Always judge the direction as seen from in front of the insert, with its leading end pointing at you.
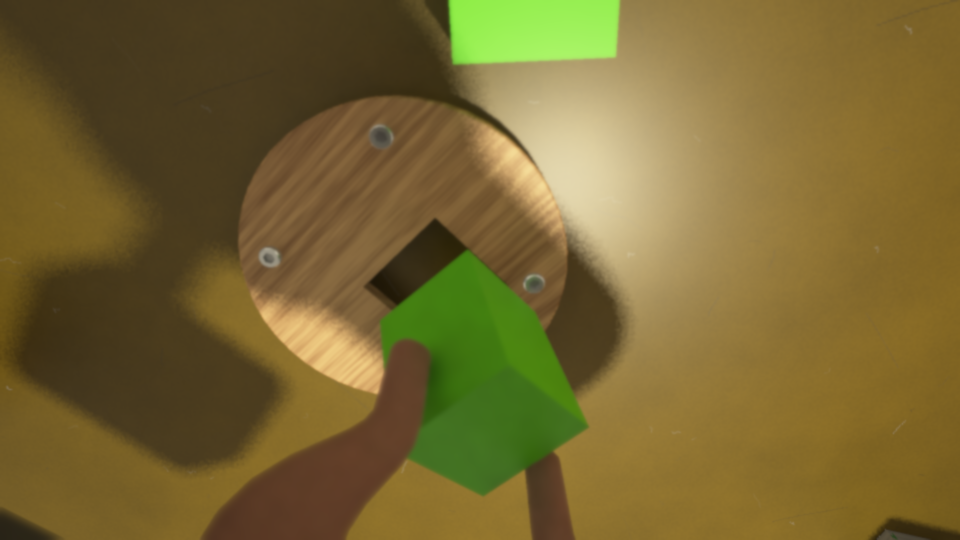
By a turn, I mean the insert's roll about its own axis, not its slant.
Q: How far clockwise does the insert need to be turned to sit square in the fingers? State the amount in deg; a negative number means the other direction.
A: 4

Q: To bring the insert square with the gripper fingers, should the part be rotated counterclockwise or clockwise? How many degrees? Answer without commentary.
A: clockwise, 4°
